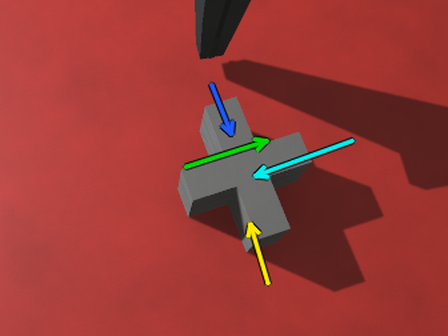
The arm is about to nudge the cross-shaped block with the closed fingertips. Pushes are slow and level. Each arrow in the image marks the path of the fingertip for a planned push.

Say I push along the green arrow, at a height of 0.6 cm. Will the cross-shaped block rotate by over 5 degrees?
Yes.

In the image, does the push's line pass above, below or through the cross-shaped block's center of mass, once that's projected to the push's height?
Above it

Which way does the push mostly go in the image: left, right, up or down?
right

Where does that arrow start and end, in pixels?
From [185, 166] to [266, 140]
